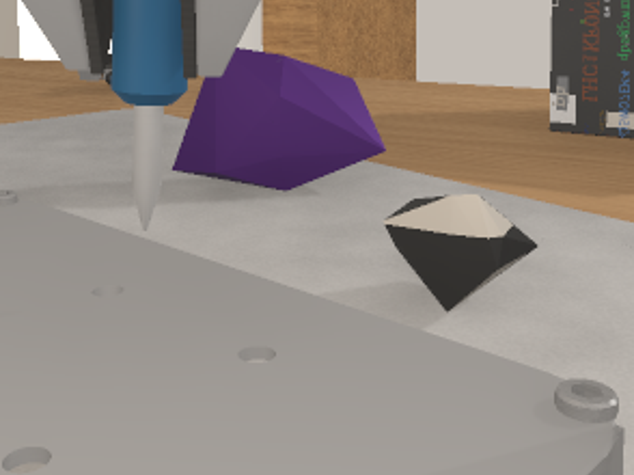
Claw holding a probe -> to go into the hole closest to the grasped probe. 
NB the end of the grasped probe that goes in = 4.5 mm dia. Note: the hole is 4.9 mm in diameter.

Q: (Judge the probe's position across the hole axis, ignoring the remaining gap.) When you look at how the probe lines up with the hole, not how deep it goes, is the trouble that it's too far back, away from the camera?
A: No
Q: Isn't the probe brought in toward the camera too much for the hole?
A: Yes
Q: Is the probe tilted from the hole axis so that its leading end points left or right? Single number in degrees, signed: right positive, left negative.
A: -3.9
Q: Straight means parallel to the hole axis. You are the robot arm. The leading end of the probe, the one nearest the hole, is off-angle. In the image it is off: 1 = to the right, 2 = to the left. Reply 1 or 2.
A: 2
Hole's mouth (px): (107, 290)
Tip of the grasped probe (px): (145, 230)
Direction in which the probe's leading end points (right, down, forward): [-0.05, 0.99, 0.13]
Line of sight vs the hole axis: 69.6 deg
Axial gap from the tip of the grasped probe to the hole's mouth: 10.3 mm
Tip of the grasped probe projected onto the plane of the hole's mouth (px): (147, 294)
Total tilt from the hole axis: 4.0 deg
